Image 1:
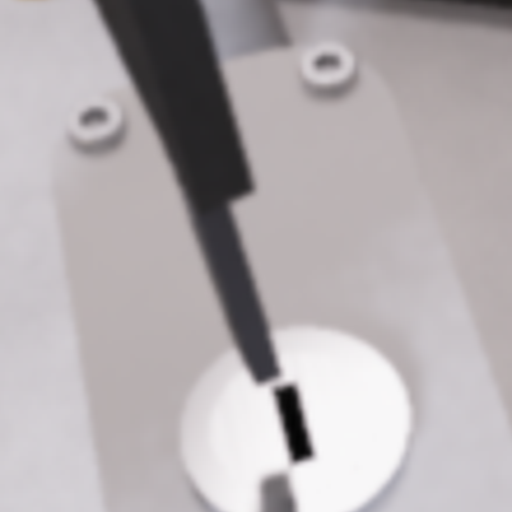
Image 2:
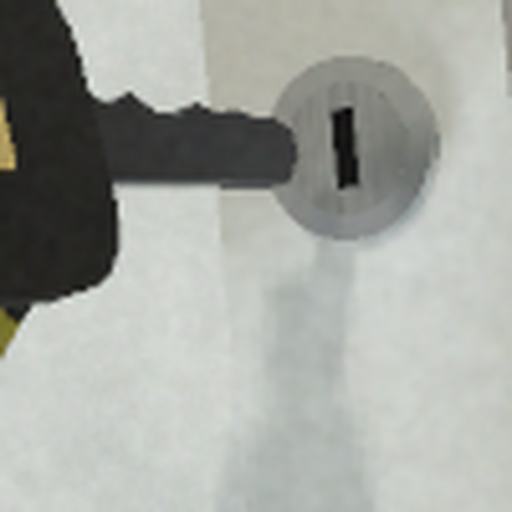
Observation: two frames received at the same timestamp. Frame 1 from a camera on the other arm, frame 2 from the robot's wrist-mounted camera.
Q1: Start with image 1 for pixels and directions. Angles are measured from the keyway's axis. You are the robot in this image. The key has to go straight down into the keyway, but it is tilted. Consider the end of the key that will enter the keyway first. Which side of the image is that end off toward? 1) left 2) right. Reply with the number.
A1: 2
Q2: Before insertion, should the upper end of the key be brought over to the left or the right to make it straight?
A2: right
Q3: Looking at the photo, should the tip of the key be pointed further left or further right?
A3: It should be pointed further left.
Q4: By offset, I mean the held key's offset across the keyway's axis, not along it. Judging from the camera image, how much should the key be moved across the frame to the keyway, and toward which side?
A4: 1.6 mm toward the right
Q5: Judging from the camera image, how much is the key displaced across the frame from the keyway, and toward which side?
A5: 1.6 mm toward the left
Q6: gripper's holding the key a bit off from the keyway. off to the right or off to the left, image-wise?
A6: to the left
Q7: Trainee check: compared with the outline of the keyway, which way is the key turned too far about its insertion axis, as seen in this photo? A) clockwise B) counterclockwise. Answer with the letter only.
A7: B
